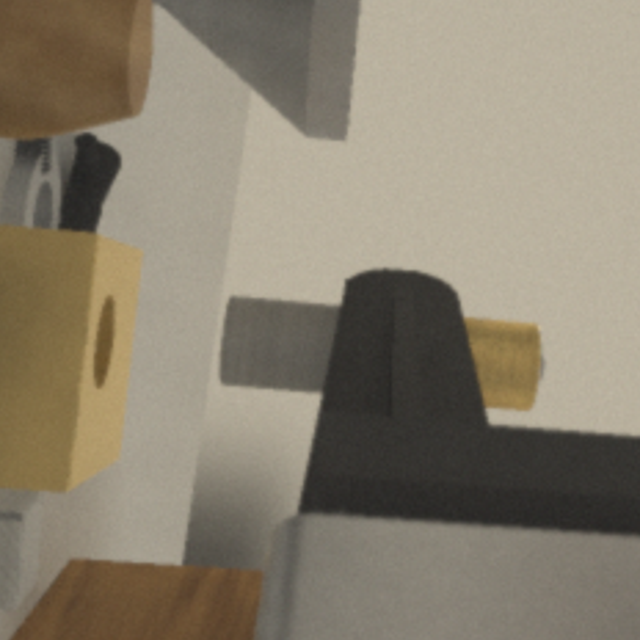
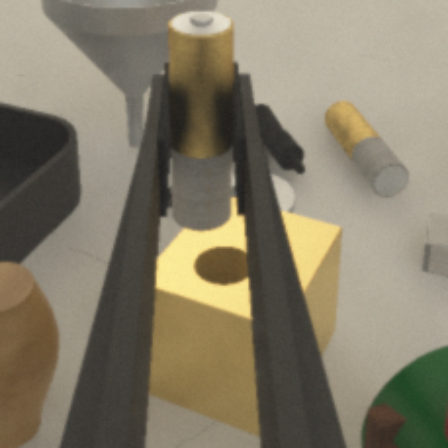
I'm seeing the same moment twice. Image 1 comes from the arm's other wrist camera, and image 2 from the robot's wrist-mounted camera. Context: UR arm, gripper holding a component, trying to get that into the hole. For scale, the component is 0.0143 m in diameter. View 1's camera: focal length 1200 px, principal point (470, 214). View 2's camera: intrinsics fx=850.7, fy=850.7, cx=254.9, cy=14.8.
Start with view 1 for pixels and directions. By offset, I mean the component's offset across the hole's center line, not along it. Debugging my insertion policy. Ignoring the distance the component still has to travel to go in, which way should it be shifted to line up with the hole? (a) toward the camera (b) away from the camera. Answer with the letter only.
b
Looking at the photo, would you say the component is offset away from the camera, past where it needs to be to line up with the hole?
No
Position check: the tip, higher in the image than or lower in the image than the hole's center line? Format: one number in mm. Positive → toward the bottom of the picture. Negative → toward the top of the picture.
-2
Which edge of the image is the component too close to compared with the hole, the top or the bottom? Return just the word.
top
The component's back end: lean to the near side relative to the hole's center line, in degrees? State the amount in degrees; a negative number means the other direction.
0.4
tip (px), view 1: (225, 340)
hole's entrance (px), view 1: (104, 341)
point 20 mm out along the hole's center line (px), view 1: (228, 352)
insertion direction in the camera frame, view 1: [-0.99, -0.10, -0.10]
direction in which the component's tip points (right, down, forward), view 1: [-0.99, -0.10, -0.10]
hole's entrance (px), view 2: (224, 265)
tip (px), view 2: (202, 214)
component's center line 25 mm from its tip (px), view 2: (201, 123)
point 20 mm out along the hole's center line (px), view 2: (224, 198)
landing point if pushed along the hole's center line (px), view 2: (202, 281)
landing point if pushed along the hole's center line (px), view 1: (96, 329)
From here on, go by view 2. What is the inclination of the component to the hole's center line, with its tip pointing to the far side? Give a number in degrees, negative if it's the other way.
0.5
